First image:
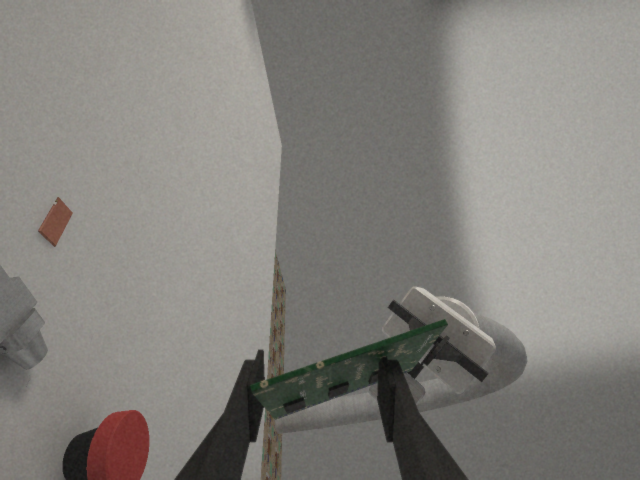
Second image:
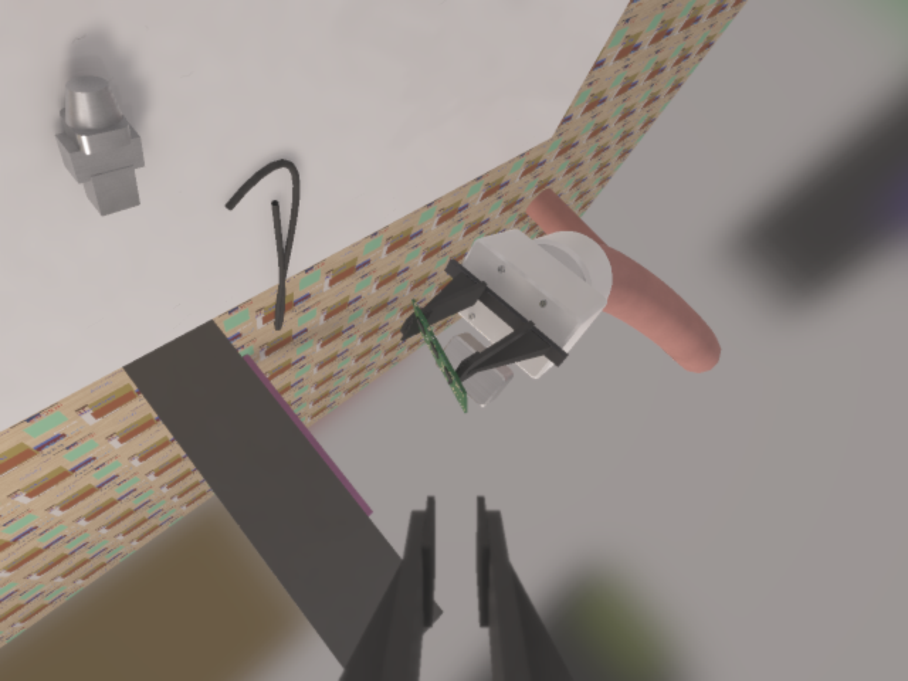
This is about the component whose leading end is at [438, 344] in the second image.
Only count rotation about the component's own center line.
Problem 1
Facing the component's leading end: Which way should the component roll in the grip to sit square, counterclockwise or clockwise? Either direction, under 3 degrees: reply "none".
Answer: counterclockwise

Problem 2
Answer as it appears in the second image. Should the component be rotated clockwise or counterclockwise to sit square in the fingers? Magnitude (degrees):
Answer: 18 degrees counterclockwise

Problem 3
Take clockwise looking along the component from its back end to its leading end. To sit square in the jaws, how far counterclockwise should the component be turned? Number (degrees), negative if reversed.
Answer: -18
